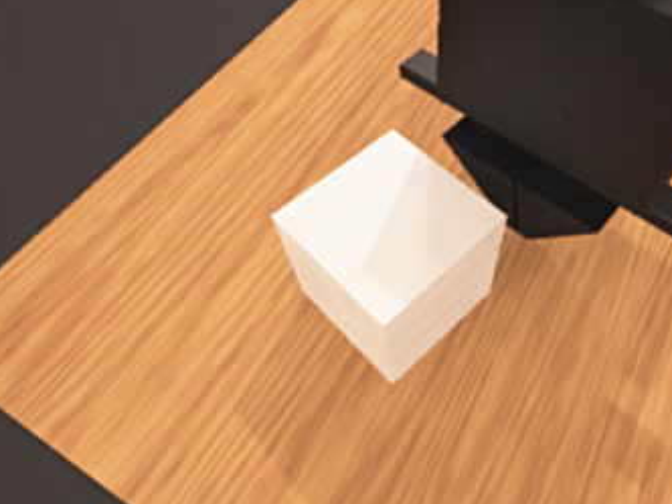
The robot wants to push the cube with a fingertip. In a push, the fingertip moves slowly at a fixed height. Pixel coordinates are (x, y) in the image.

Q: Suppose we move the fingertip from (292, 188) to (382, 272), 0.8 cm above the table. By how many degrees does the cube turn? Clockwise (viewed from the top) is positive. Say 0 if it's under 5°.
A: 0
